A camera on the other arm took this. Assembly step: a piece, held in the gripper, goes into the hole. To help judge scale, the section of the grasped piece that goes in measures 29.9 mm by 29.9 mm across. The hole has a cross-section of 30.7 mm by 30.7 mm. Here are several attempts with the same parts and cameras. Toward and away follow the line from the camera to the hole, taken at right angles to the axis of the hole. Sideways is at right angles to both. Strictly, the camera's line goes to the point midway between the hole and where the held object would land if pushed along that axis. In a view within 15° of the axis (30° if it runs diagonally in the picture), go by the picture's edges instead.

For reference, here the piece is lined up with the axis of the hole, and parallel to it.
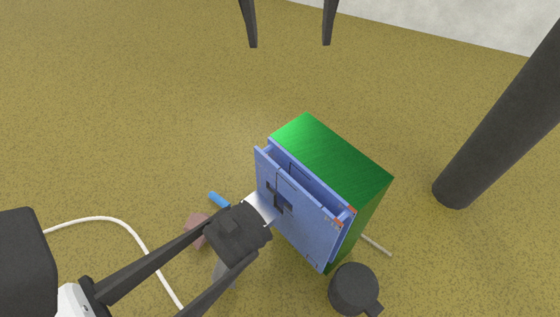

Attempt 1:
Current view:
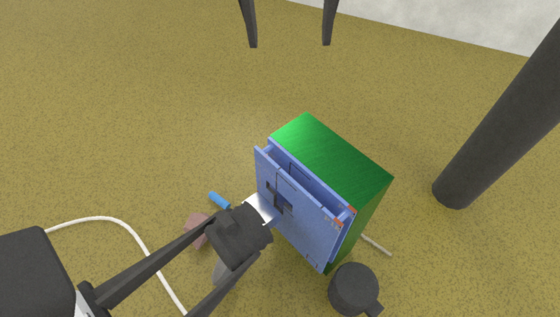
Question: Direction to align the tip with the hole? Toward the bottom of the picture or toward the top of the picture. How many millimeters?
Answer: Up, 2.6 mm

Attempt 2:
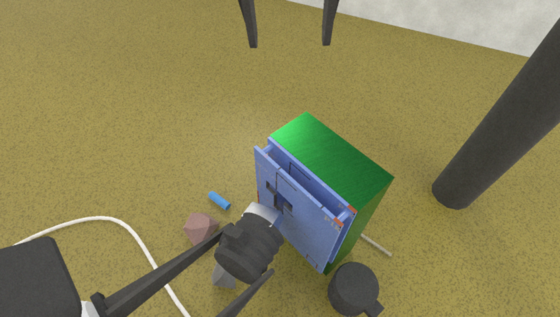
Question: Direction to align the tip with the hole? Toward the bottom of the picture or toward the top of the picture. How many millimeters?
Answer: Up, 5.9 mm

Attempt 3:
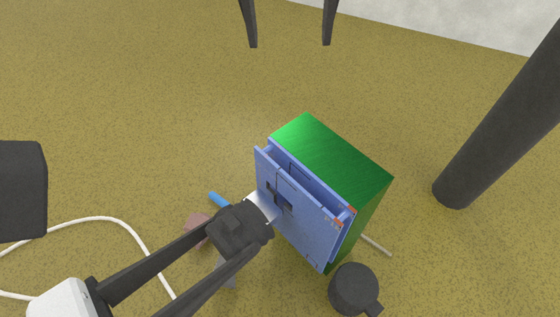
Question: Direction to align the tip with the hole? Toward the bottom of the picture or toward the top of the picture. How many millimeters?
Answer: Down, 0.3 mm

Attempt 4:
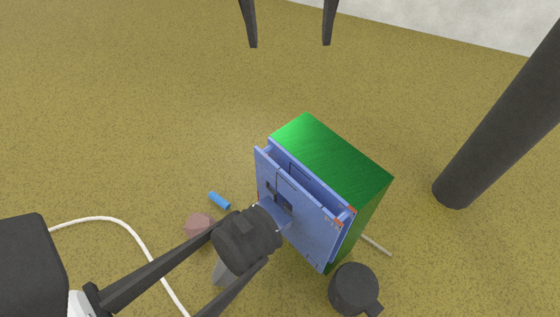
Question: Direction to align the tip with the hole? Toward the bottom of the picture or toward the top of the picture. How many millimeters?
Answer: Up, 9.5 mm

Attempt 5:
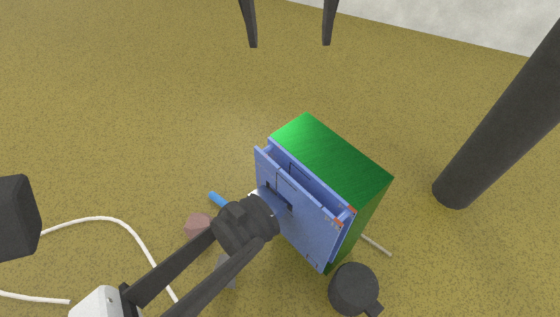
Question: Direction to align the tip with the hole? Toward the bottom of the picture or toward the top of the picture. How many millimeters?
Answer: Up, 0.3 mm

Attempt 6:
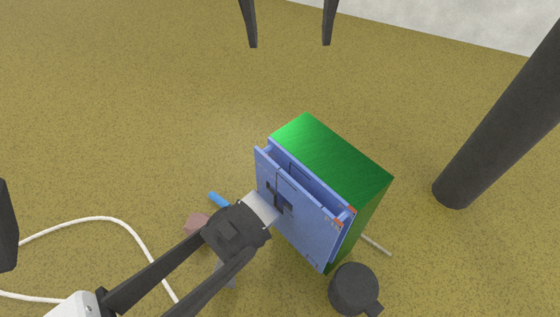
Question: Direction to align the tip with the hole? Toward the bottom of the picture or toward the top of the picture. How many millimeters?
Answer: Down, 2.4 mm

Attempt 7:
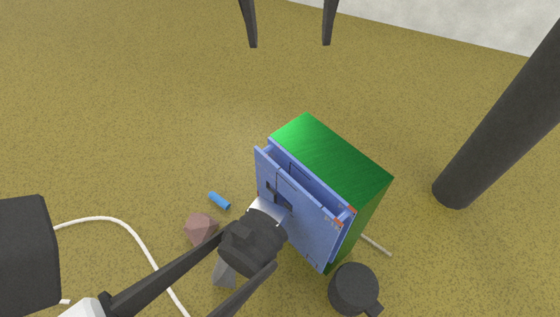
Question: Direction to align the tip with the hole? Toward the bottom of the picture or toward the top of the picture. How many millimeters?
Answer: Up, 5.3 mm
